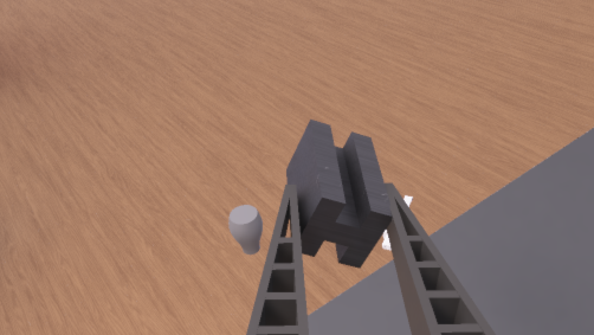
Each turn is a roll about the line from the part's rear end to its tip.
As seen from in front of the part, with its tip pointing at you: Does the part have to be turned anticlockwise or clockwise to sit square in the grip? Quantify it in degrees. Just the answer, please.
clockwise, 21°

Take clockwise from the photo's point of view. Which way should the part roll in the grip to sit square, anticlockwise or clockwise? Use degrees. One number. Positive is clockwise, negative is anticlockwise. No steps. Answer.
-21

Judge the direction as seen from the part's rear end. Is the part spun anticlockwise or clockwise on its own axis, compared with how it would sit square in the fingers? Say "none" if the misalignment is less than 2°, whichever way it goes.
clockwise
